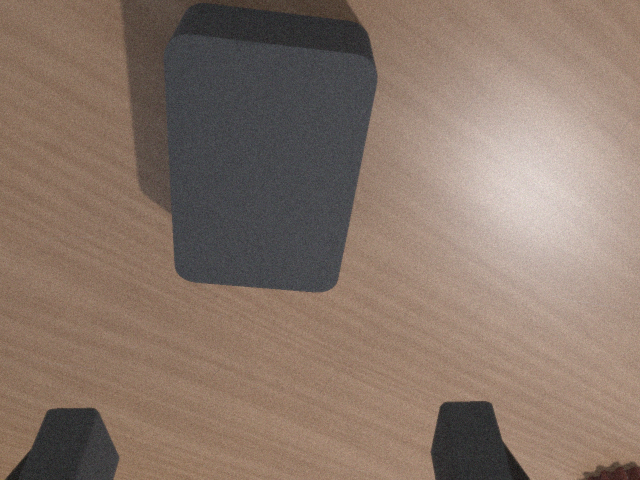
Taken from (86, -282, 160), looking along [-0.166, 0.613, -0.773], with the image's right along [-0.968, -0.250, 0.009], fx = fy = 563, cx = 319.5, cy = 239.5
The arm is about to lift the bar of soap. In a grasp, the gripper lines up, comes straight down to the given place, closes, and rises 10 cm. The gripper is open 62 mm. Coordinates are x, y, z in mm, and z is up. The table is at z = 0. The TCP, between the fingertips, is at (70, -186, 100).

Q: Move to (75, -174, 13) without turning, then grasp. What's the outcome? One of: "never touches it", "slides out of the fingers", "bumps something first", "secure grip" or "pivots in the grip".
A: secure grip
